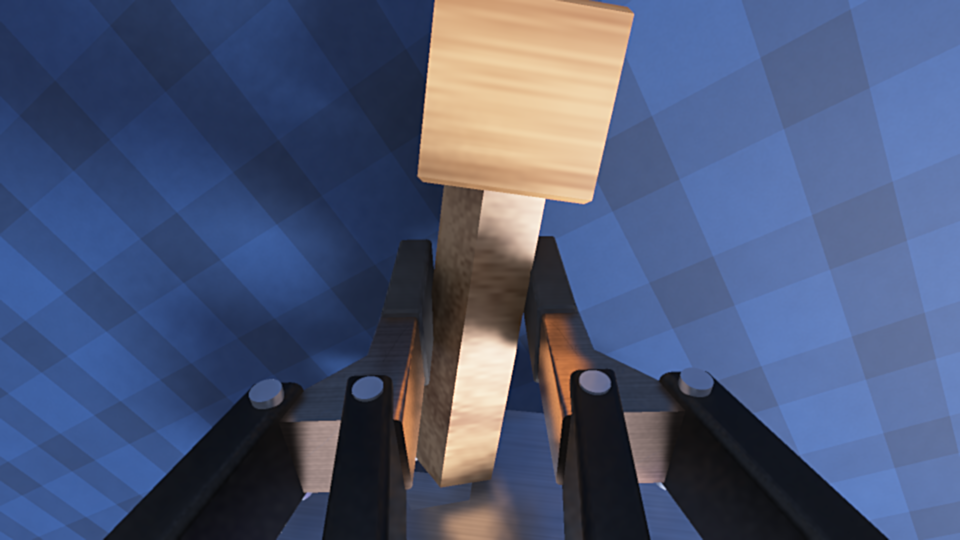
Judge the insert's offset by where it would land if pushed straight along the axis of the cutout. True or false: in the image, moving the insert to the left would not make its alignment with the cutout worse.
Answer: True

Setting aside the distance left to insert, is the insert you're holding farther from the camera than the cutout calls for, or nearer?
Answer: Farther

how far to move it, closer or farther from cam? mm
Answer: closer, 2 mm

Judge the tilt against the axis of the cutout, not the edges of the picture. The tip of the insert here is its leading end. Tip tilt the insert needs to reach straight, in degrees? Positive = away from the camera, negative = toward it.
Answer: +8.7°

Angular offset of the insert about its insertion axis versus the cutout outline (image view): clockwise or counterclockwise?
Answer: counterclockwise

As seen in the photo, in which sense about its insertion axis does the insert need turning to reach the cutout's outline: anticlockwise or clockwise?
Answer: clockwise

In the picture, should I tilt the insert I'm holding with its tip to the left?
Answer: No

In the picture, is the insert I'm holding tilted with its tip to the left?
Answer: Yes
